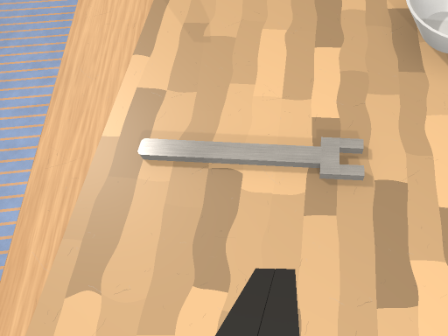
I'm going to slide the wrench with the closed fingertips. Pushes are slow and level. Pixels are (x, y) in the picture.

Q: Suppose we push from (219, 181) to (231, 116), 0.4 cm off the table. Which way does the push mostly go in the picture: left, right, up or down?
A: up

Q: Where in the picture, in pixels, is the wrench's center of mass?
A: (262, 154)

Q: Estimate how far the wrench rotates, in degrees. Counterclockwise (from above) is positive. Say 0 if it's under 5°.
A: -30
